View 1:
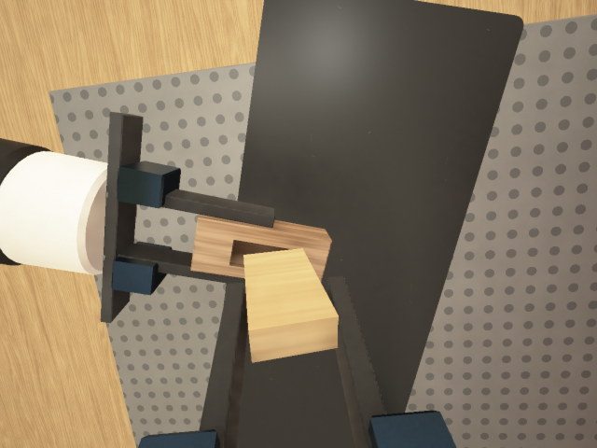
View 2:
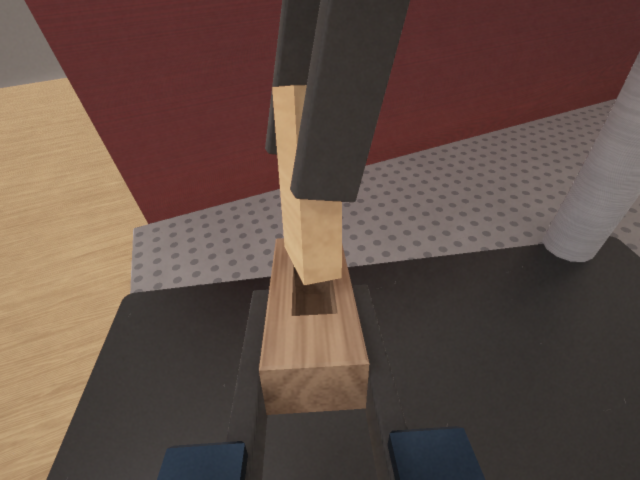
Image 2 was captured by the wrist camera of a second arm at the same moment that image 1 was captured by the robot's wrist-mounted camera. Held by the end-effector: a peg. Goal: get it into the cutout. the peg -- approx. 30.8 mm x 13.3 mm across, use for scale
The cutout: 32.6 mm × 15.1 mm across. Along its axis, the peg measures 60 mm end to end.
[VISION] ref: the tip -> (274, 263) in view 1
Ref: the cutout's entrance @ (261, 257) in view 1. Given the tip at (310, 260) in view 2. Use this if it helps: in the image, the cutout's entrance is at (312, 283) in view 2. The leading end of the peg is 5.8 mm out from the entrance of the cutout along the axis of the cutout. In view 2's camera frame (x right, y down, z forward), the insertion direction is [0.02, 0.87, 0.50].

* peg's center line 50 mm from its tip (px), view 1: (290, 322)
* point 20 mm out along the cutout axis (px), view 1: (261, 274)
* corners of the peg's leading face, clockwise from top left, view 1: (243, 254), (302, 248), (303, 270), (245, 278)
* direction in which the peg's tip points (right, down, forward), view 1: [-0.20, -0.32, 0.93]
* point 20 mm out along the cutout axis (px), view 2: (310, 236)
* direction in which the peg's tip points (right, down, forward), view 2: [0.02, 0.91, 0.42]
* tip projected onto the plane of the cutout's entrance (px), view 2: (310, 273)
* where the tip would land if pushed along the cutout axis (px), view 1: (273, 258)
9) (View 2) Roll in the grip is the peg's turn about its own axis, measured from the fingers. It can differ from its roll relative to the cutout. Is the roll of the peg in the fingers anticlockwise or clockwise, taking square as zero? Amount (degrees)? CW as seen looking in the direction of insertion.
0°
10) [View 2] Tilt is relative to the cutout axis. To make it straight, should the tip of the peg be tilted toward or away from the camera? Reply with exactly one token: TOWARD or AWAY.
AWAY
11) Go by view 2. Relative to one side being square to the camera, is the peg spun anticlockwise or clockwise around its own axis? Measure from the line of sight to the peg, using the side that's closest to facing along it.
anticlockwise
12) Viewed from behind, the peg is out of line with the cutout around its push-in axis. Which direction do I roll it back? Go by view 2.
Clockwise
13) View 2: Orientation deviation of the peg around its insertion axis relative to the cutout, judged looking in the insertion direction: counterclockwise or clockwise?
counterclockwise
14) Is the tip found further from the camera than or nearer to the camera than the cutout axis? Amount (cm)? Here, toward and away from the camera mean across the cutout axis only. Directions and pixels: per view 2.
further, 0.7 cm
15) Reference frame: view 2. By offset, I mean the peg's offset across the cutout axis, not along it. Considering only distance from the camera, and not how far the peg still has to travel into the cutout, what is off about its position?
It is too far from the camera
